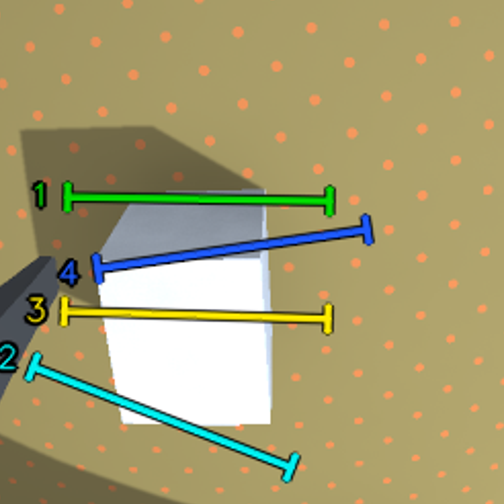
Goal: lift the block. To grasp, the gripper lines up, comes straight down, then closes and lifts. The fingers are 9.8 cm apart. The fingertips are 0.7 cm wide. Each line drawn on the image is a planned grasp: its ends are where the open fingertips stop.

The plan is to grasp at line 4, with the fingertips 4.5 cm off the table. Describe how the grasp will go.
It's held firmly, and lifts cleanly.
